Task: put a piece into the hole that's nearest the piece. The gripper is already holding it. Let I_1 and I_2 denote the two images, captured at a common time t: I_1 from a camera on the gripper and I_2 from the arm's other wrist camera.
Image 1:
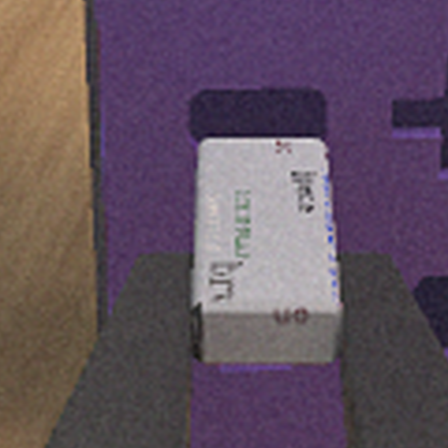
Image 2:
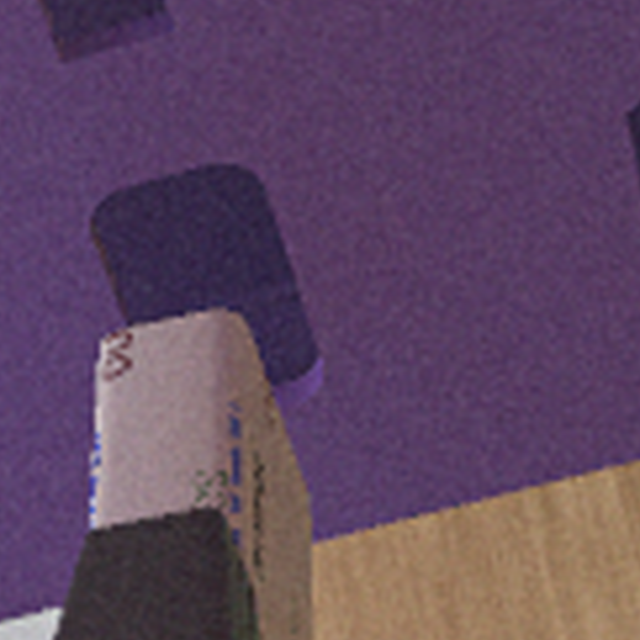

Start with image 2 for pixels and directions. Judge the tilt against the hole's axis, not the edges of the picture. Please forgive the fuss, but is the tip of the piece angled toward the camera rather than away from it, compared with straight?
Yes

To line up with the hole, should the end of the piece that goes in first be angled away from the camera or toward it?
away

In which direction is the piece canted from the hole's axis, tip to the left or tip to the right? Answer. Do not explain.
Right

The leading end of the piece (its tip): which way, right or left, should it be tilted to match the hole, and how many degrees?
Left, 4.1°

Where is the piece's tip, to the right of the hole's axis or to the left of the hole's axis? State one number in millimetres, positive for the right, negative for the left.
-0.7

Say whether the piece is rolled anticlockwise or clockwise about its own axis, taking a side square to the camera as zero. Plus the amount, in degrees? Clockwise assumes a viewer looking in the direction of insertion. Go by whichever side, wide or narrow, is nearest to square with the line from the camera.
Anticlockwise, 16.6°
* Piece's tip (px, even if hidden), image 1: (261, 163)
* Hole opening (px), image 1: (257, 121)
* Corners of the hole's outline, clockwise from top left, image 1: (188, 89), (327, 87), (325, 152), (189, 154)
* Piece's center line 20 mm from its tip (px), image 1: (264, 267)
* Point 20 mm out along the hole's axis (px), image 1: (266, 229)
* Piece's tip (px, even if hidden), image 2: (208, 419)
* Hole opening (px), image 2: (210, 301)
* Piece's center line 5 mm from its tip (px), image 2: (207, 491)
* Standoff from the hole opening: 9.2 mm
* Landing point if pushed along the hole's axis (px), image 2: (197, 304)
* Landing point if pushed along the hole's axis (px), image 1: (258, 116)
